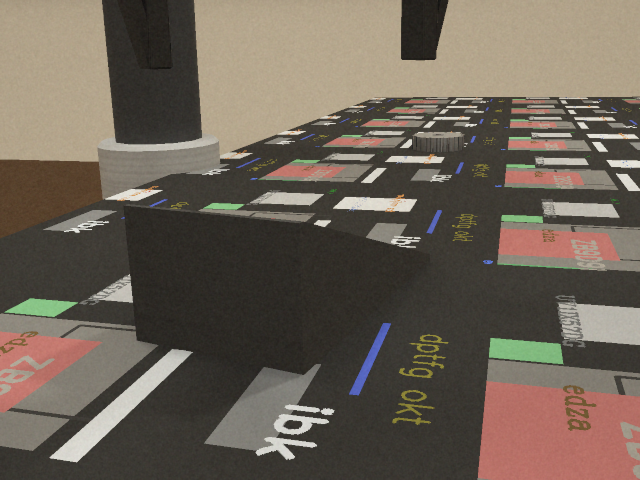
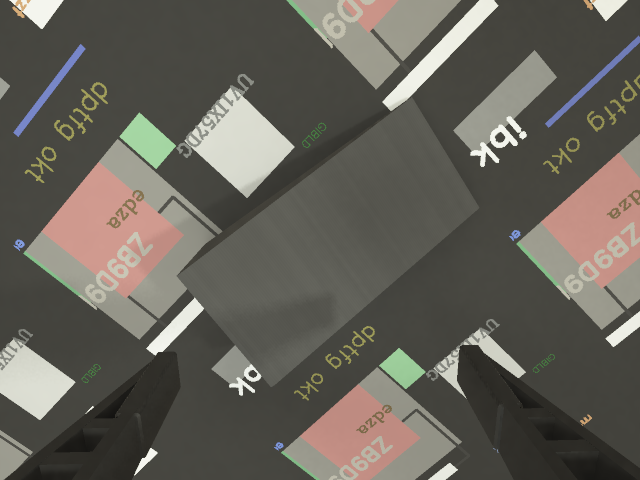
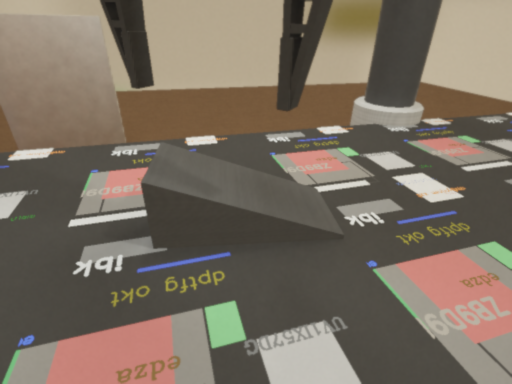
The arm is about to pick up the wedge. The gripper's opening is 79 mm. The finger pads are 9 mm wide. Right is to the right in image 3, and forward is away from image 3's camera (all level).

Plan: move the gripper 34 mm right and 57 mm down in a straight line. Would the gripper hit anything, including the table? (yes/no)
yes
